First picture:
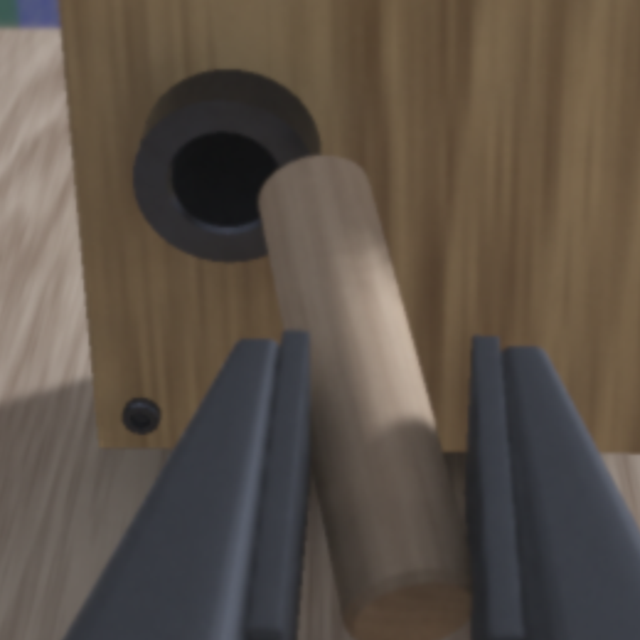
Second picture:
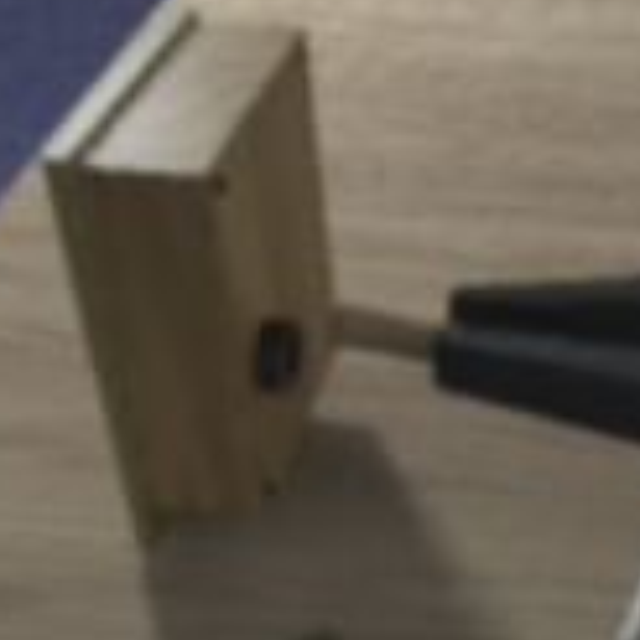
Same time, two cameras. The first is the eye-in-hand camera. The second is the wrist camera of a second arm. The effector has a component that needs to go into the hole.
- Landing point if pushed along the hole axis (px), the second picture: [302, 320]
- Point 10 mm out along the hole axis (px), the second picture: [332, 361]
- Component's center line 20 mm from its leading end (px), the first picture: [353, 359]
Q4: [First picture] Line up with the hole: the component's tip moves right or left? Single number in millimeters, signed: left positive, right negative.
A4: 9
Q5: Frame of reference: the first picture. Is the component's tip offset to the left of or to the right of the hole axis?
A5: Right
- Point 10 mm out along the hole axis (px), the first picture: [214, 236]
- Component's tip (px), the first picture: [313, 190]
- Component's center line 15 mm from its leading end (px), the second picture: [395, 335]
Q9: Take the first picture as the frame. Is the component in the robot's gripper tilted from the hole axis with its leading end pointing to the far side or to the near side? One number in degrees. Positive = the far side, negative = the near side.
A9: -14
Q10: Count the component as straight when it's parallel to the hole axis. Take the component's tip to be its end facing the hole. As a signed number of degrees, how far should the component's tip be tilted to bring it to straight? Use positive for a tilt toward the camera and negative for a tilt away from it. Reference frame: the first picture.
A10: -14°
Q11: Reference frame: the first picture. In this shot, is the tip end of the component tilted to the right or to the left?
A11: It's tilted to the left.
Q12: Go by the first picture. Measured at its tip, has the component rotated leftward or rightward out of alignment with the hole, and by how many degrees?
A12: Leftward, 15°
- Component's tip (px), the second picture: [334, 323]
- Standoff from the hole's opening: 8 mm
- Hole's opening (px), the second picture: [292, 357]
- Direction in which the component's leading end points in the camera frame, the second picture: [-0.96, -0.18, -0.22]
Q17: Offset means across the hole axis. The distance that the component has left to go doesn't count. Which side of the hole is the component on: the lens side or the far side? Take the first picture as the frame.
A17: the lens side
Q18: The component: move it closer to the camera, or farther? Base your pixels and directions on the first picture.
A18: Farther
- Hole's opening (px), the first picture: [224, 183]
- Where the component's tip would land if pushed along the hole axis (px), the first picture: [317, 148]
